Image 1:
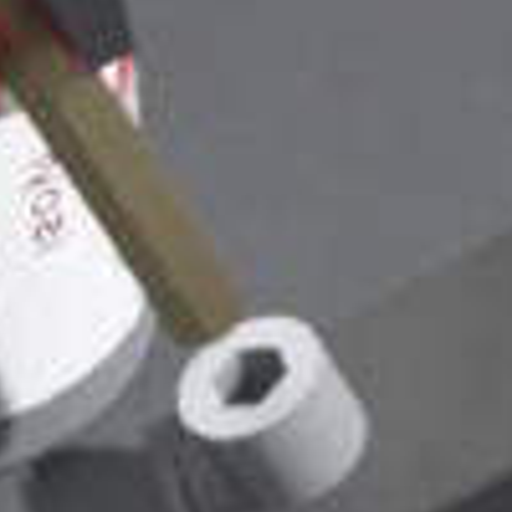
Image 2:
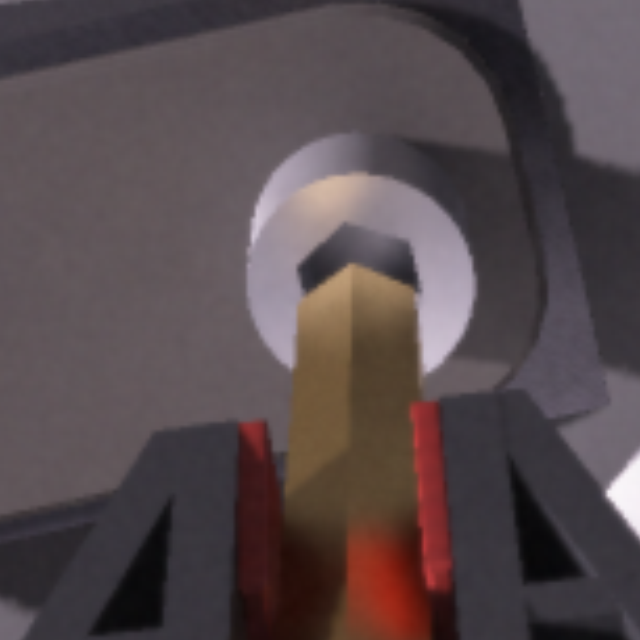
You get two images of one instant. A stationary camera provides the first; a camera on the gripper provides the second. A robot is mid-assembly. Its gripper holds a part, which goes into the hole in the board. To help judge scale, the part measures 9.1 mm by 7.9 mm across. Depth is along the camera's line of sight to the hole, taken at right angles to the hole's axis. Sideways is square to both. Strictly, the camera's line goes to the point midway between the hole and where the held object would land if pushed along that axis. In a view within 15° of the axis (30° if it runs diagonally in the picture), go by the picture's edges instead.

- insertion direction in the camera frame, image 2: [-0.09, -0.41, 0.91]
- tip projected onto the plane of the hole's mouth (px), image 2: (361, 286)
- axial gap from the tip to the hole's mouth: 9.1 mm
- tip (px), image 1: (211, 320)
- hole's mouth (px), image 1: (248, 377)

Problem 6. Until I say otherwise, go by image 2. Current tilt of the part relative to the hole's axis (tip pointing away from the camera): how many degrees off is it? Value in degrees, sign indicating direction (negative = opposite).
0
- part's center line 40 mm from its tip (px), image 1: (38, 54)
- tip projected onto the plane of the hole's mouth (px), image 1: (248, 376)
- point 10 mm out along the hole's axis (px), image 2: (360, 327)

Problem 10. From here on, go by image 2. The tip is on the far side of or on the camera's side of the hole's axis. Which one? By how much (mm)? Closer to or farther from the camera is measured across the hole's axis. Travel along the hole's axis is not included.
far side, 0.1 mm
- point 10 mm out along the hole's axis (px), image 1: (208, 314)

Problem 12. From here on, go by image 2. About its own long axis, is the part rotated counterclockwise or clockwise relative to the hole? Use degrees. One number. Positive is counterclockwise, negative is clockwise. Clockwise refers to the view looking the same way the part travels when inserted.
-6

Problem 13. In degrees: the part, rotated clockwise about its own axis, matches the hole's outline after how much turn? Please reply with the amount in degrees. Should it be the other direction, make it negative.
-6
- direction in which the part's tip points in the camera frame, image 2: [-0.09, -0.41, 0.91]
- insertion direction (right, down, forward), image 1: [0.39, 0.65, 0.65]
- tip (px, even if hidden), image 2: (361, 324)
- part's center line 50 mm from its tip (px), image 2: (359, 607)
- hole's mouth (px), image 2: (360, 285)
